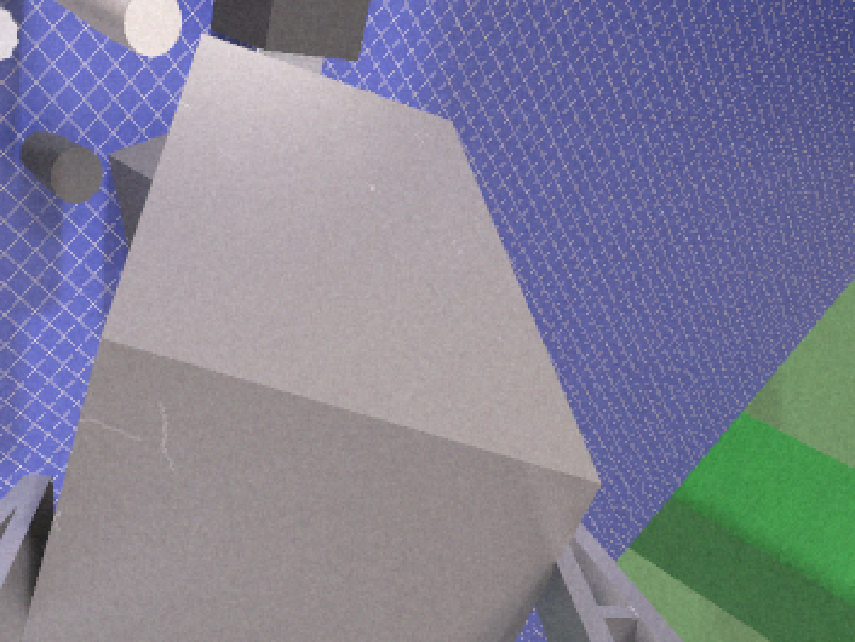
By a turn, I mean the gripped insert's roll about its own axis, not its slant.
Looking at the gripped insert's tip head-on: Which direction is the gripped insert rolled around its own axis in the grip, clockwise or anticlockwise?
Anticlockwise

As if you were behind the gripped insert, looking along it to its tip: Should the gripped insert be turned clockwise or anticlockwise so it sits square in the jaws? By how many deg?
Anticlockwise, 16.7°

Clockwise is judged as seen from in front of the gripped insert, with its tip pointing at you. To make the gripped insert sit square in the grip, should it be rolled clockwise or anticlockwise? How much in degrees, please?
Clockwise, 16.7°
